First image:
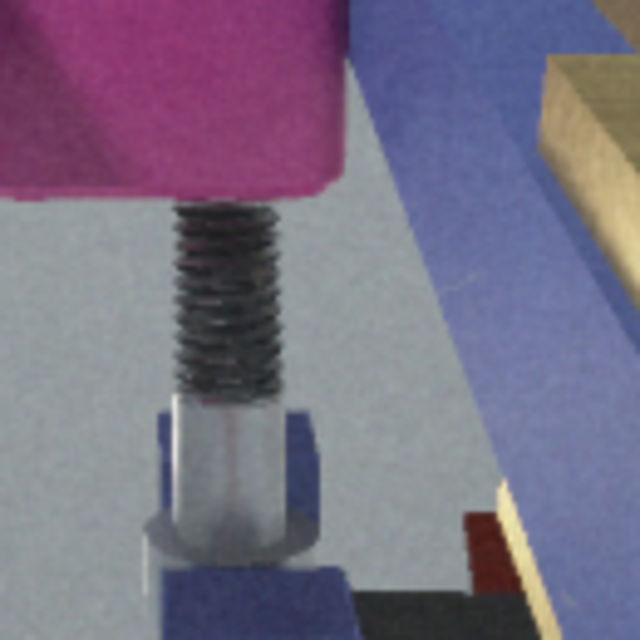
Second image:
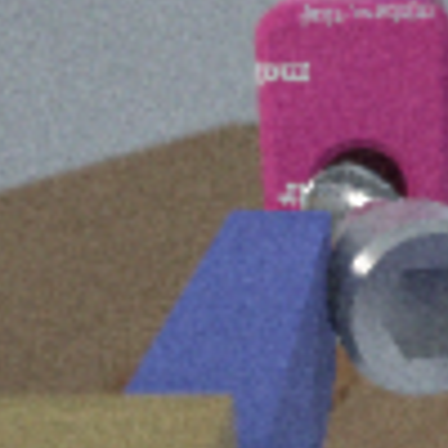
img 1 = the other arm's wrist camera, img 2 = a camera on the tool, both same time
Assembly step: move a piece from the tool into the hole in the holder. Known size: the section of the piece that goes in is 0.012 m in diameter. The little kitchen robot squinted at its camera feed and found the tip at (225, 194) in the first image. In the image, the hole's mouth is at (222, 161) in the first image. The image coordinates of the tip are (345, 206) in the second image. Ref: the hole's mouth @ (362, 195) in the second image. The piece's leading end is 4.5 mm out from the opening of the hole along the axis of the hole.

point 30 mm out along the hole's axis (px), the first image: (222, 423)
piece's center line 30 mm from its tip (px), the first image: (230, 480)
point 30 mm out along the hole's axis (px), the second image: (351, 257)
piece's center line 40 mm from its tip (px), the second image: (420, 299)
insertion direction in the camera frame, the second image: [0.01, -0.36, 0.93]
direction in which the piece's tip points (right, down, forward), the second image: [-0.24, -0.36, 0.90]
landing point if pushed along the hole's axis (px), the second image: (346, 198)
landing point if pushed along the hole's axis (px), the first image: (225, 154)
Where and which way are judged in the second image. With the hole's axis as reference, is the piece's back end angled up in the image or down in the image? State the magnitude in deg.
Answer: 0°
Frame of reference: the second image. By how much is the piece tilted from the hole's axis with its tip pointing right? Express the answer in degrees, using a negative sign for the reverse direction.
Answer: -14
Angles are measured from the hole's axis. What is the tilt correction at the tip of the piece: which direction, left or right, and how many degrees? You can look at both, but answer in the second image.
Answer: Right, 14°
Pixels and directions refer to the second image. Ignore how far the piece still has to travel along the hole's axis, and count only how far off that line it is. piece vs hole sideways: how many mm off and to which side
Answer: 2 mm, left
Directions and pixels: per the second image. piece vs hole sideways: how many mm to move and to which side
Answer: 2 mm, right
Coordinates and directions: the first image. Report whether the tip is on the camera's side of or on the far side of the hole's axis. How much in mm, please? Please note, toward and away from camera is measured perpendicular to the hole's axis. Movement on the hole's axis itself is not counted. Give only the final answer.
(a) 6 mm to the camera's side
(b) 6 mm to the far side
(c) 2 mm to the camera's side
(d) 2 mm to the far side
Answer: d
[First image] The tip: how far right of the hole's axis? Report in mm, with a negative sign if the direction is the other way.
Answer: 0
